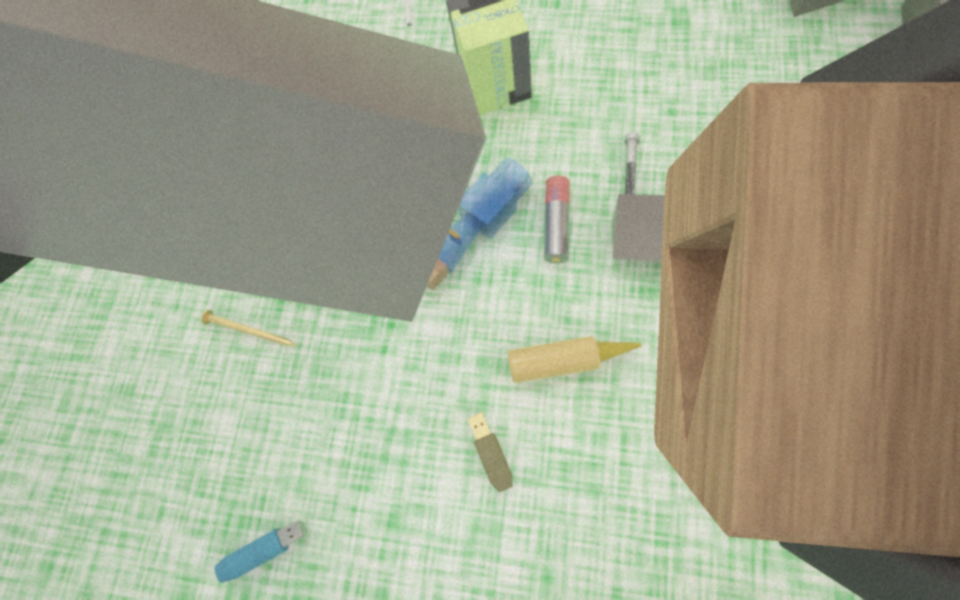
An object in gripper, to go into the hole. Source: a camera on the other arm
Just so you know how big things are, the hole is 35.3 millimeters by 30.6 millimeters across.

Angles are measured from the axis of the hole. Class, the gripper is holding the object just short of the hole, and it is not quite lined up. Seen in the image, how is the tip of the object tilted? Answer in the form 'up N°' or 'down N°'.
down 9.3°
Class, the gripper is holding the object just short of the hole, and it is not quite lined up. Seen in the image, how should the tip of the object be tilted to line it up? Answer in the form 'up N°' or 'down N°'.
up 9.3°
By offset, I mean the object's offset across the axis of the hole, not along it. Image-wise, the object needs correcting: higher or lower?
Lower
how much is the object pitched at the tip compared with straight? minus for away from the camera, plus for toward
-17.7°
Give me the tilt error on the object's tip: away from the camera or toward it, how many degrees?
Away from the camera, 17.7°
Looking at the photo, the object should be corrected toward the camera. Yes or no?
No
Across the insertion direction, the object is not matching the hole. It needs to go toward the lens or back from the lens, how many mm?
Back from the lens, 19.9 mm.
